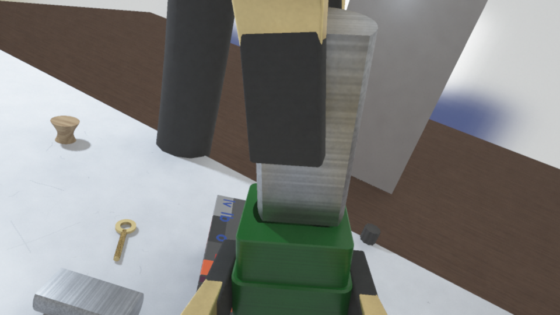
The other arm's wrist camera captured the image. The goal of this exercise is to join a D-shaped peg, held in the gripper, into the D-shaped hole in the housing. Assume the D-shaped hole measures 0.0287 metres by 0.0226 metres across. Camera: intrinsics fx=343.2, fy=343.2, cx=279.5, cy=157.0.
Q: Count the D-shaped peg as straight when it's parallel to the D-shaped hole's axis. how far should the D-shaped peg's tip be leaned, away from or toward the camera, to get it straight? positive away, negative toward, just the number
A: -13°

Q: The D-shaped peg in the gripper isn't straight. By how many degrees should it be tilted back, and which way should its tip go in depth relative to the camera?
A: 13°, tip toward the camera

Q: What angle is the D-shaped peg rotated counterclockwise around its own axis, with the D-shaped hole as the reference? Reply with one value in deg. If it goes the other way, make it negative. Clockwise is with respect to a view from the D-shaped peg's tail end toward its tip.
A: -1
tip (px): (300, 205)
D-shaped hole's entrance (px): (295, 210)
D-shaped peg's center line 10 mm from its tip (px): (302, 182)
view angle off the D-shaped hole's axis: 57 degrees
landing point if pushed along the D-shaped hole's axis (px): (300, 212)
